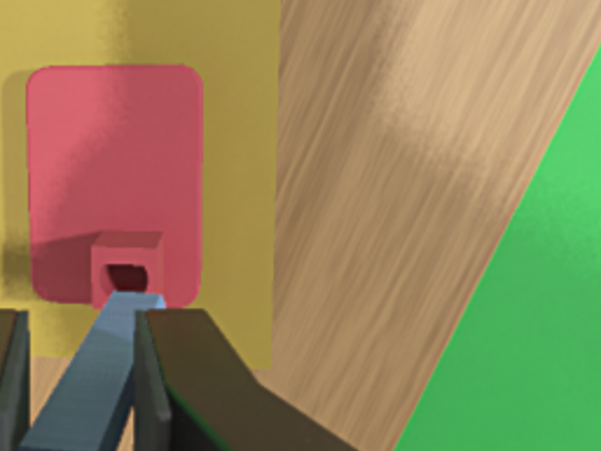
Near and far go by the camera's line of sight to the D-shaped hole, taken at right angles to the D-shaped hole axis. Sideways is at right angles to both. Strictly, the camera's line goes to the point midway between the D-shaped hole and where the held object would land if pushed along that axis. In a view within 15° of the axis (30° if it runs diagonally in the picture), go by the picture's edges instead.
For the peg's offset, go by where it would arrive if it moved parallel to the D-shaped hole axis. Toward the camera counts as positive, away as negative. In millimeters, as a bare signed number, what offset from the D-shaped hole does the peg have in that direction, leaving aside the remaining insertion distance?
12

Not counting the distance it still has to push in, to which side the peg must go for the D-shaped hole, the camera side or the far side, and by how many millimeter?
To the far side, 12 mm.

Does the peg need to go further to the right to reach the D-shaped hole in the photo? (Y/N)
N

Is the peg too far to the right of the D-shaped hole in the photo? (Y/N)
Y
